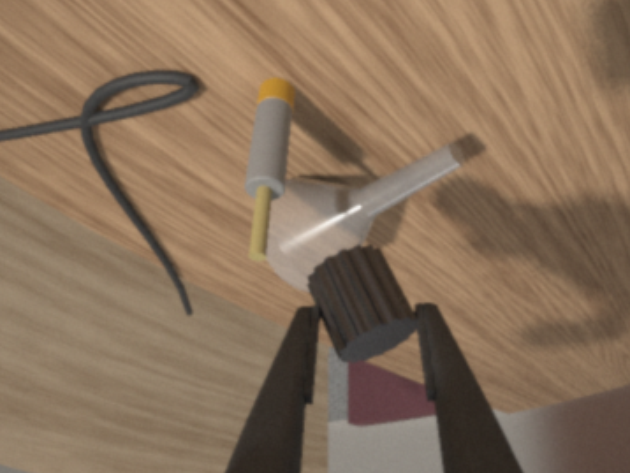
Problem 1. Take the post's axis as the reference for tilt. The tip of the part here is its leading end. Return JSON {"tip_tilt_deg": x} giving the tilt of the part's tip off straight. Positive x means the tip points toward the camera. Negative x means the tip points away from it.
{"tip_tilt_deg": -5.0}
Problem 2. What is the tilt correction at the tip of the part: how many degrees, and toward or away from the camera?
5.0° toward the camera
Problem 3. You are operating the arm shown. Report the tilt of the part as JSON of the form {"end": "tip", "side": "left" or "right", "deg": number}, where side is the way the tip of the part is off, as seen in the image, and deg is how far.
{"end": "tip", "side": "left", "deg": 21.7}
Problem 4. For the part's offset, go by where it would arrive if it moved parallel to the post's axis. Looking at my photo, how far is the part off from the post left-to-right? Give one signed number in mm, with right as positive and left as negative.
+25 mm
